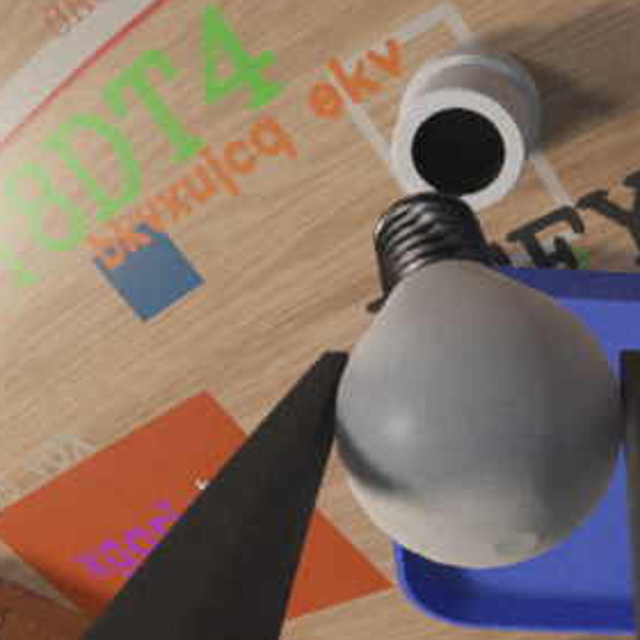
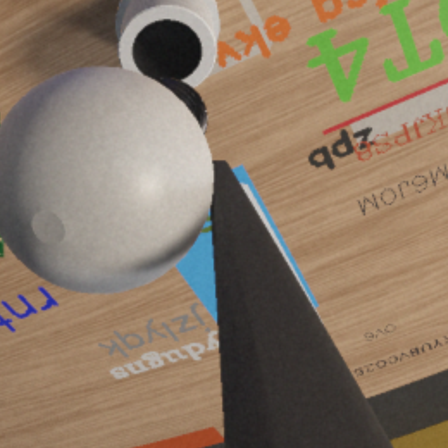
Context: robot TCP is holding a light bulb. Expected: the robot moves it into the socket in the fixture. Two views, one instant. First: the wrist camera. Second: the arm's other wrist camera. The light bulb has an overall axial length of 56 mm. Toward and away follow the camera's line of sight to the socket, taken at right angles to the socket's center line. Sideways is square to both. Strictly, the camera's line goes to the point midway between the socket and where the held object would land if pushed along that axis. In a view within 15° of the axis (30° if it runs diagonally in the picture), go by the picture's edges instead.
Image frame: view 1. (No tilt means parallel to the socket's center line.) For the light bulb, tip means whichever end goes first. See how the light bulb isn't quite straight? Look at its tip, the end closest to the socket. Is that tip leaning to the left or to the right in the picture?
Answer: Left
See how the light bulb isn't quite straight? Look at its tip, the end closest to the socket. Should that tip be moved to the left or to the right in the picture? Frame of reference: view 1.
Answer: Right
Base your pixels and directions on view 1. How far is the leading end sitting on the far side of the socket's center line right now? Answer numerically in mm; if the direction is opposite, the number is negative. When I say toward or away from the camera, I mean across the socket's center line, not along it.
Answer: 1
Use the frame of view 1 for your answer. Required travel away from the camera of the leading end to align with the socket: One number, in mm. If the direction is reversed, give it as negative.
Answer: -1
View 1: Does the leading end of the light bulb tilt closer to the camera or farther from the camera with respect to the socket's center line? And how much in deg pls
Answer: Closer, 7°
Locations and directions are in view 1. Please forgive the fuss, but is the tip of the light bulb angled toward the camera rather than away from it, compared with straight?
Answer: Yes
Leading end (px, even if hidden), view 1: [425, 232]
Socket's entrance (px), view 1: [457, 152]
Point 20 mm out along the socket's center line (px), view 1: [443, 195]
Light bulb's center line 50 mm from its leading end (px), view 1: [502, 502]
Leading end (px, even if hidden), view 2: [170, 115]
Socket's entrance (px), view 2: [167, 51]
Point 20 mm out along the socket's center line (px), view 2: [166, 87]
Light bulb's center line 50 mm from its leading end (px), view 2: [66, 210]
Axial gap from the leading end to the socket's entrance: 33 mm
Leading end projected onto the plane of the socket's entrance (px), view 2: [171, 50]
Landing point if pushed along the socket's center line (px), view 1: [452, 154]
